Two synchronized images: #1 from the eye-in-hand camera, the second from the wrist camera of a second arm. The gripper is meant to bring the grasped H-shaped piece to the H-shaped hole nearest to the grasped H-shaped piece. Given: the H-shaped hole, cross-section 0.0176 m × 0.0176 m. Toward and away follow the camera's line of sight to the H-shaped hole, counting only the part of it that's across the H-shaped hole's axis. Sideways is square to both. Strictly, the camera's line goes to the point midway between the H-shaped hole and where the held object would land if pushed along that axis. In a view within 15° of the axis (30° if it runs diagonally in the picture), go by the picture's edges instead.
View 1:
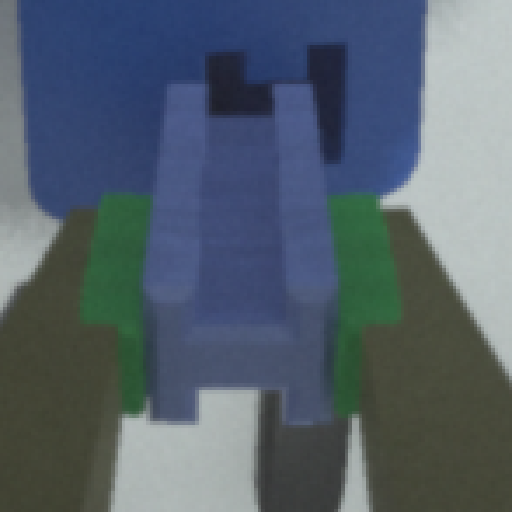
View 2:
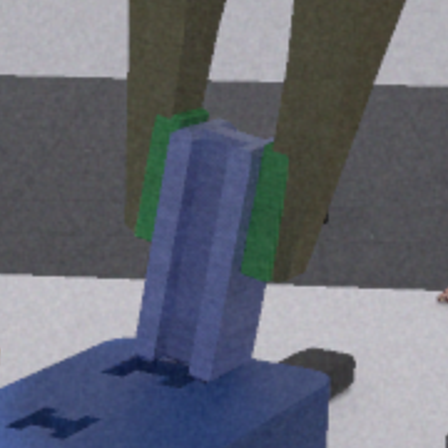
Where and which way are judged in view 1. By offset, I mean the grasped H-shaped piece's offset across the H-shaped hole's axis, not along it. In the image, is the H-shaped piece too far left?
Yes
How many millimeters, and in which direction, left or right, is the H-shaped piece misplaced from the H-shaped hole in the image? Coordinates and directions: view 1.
5.5 mm, left
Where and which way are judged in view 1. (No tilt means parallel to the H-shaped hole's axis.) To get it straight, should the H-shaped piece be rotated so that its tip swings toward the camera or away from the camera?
Toward the camera
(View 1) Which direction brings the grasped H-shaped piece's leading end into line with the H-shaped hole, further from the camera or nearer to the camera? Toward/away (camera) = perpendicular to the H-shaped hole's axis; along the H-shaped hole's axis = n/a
nearer
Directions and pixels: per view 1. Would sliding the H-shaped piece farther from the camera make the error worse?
Yes
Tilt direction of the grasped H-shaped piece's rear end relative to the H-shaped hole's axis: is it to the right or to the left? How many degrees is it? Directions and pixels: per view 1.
left, 9.5°
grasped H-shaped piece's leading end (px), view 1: (240, 139)
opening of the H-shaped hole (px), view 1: (276, 111)
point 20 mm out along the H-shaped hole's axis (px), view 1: (312, 188)
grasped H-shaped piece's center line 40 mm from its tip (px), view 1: (240, 327)
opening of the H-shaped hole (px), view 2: (163, 368)
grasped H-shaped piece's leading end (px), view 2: (191, 361)
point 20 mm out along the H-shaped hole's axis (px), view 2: (164, 268)
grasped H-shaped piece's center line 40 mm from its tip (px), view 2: (228, 166)
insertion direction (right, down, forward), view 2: [-0.02, 0.97, 0.23]
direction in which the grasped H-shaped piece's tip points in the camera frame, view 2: [-0.18, 0.94, 0.31]
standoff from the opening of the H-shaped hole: 1.5 mm
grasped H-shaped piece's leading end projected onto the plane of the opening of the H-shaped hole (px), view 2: (191, 368)
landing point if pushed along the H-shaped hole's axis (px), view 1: (238, 134)
